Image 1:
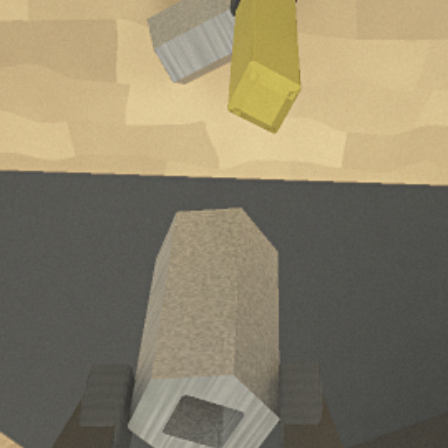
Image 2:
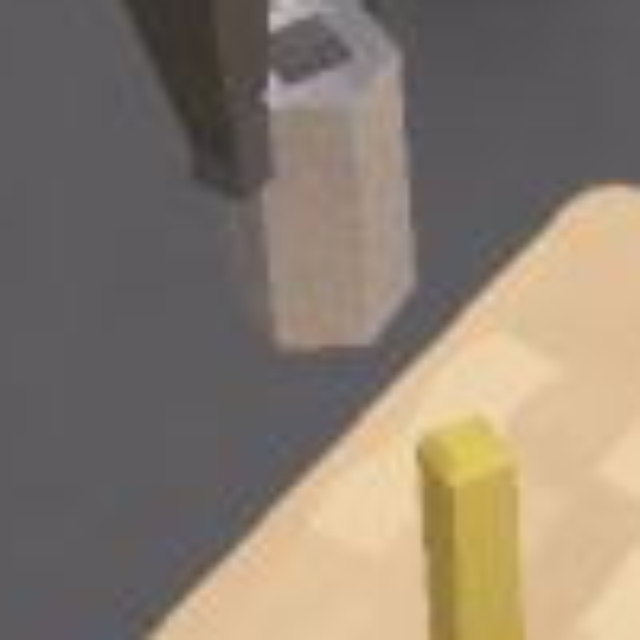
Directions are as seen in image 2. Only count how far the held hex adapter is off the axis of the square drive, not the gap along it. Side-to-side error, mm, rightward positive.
-16.2 mm
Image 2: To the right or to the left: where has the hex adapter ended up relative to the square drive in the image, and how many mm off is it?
To the left, 16.2 mm
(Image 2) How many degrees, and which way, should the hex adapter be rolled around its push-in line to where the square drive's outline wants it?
2° clockwise.
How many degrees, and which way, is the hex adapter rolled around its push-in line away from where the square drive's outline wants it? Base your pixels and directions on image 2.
2° counterclockwise.
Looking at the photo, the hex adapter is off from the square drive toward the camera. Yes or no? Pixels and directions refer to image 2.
No
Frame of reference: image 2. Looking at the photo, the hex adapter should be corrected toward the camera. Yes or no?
Yes
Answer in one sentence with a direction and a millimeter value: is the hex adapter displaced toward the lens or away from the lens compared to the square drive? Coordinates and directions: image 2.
It is displaced 23.7 mm away from the lens.
